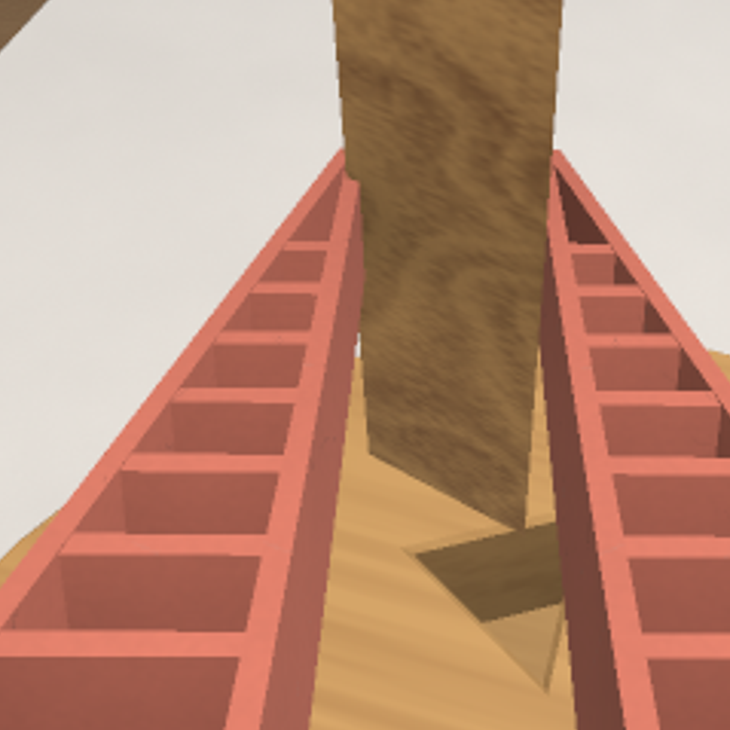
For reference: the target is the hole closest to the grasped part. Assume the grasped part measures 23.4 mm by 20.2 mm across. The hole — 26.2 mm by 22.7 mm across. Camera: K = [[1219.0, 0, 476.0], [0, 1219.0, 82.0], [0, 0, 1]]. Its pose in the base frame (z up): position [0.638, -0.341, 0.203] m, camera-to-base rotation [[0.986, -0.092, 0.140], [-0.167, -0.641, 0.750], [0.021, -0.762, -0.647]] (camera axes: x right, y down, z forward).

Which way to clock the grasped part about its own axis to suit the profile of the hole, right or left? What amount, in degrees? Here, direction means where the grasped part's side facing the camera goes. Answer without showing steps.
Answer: 16 degrees left

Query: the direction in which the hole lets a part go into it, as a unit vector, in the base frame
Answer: [0.00, 0.00, -1.00]

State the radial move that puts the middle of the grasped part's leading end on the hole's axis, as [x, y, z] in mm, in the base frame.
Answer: [6.0, -4.1, 0.0]

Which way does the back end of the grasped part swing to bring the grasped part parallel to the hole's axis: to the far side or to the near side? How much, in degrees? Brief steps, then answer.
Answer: Tip at [470, 454]
50 mm back along its center line: [474, 189]
If it were straight, that would be at [478, 188]
The difference has a component of 1.9 px to the near side
At about 6.72 px/mm, that's 1.9 / 6.72 = 0.3 mm
Its back end leans asin(0.3 / 50) = 0° that way
Final answer: 0 degrees

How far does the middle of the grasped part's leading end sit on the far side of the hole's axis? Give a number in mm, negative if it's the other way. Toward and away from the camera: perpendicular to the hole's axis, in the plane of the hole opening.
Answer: 2.6

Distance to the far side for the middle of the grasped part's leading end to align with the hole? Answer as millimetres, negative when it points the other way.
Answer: -2.6

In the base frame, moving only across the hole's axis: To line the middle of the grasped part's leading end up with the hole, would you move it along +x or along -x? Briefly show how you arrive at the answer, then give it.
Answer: Move right ≈ 6.8 mm, along [0.97, -0.23, 0.00]
Move to the far side ≈ -2.6 mm, along [0.23, 0.97, 0.00]
x: 6.8 × 0.97 + -2.6 × 0.23 = 6.0 mm
Final answer: +x

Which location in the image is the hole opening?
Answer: [512, 577]

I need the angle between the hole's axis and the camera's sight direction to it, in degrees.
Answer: 28

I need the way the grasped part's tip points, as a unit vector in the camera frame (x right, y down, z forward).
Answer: [-0.01, 0.76, 0.65]

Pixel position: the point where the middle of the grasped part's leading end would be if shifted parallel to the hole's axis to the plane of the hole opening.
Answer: [467, 557]
